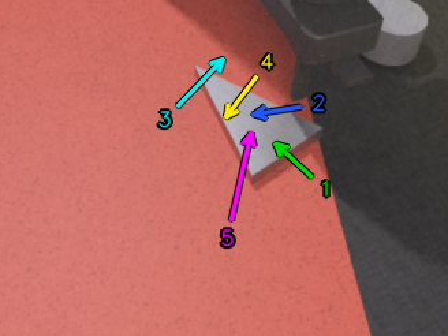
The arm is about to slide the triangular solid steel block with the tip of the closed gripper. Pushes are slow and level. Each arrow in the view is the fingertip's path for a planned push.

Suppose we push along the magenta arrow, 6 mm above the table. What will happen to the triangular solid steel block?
It slides, and turns counterclockwise by about 20° (seen from above).
